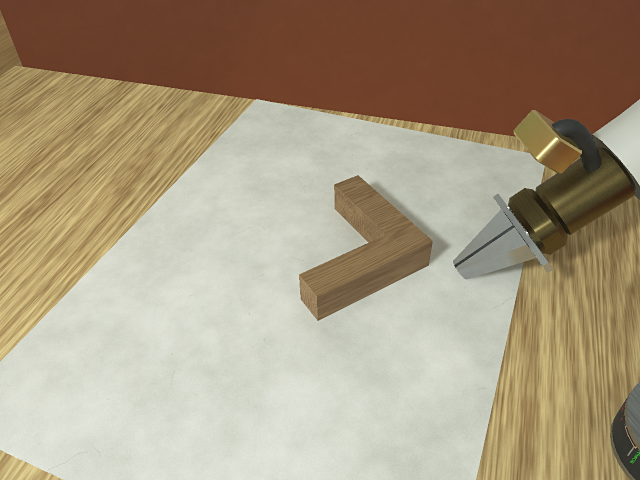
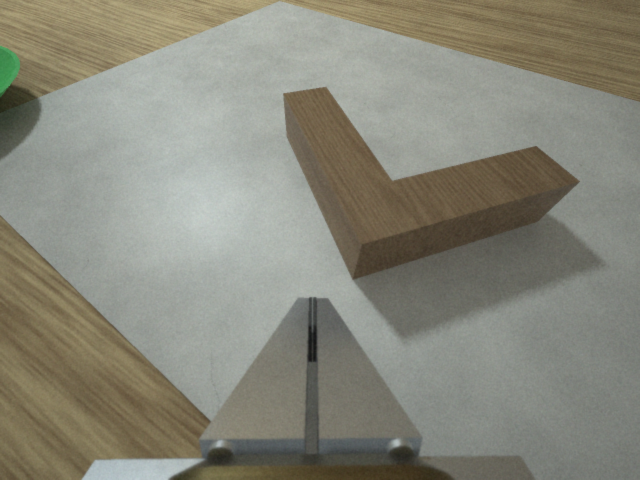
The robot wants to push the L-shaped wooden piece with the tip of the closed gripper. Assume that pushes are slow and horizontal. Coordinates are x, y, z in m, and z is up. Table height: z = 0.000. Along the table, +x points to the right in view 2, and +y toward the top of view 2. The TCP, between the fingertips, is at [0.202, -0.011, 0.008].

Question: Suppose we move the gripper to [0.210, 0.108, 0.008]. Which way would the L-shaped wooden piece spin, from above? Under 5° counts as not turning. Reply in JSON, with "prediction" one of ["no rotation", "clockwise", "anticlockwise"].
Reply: {"prediction": "clockwise"}

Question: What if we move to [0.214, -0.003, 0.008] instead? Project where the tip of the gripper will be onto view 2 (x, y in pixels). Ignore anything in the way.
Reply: [338, 297]
